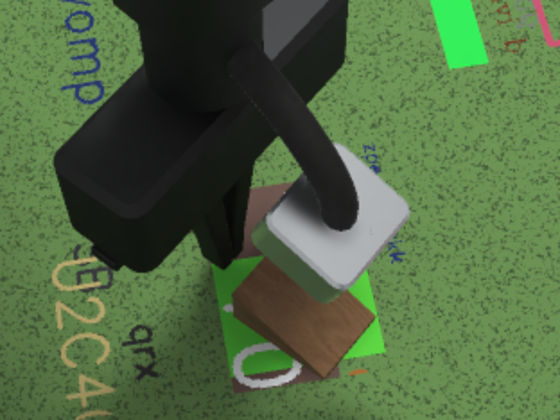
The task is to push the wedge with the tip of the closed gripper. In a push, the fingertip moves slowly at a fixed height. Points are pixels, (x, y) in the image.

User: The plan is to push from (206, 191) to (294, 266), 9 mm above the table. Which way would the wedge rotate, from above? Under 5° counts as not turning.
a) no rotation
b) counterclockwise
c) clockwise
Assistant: c
